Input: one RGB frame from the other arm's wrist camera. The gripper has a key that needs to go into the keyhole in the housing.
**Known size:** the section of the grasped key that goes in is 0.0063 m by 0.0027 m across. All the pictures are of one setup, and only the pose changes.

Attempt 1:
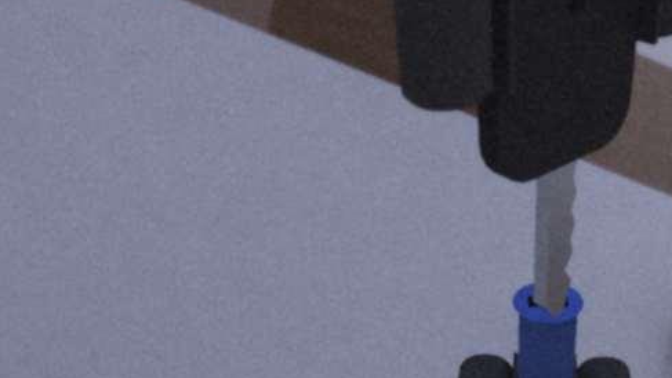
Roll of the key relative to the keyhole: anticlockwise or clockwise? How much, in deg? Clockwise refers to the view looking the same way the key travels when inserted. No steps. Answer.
Anticlockwise, 45°
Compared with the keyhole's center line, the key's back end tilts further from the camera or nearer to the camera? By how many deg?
0°

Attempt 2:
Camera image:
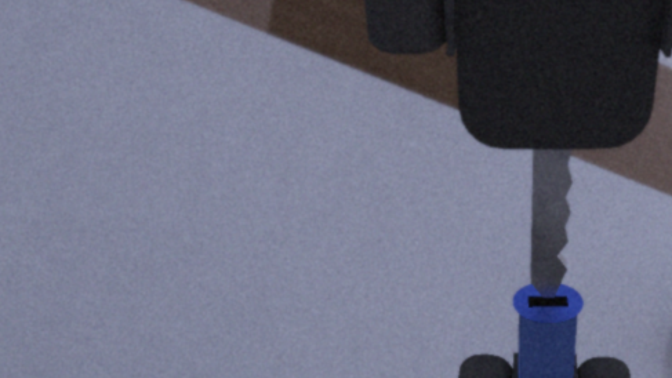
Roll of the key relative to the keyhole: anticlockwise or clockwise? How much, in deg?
0°
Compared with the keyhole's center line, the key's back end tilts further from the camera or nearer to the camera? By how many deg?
0°

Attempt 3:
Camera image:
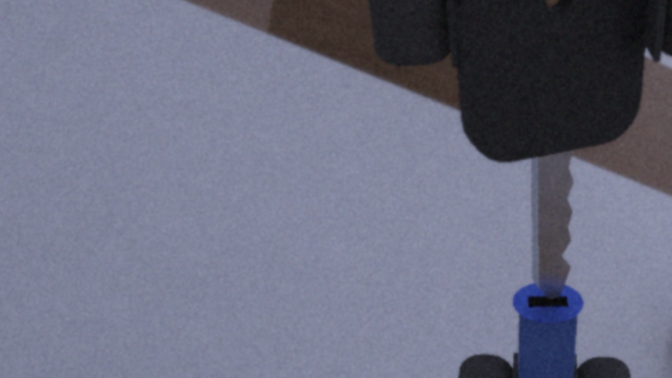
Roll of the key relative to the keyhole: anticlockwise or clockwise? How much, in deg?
Anticlockwise, 21°
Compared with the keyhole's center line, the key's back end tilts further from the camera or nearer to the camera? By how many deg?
0°

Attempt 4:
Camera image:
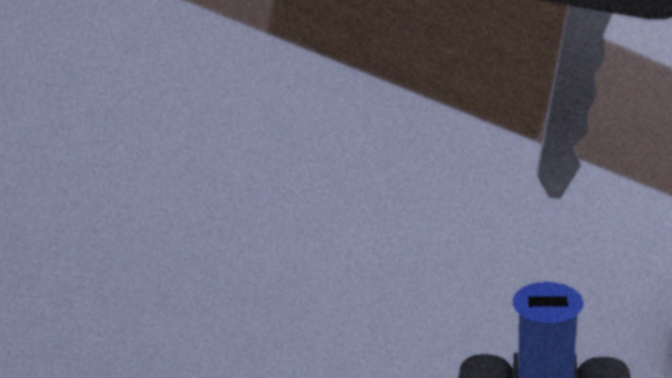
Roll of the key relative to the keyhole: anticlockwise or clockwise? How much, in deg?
0°
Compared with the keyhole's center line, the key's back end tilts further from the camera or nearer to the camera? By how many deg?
Further, 5°
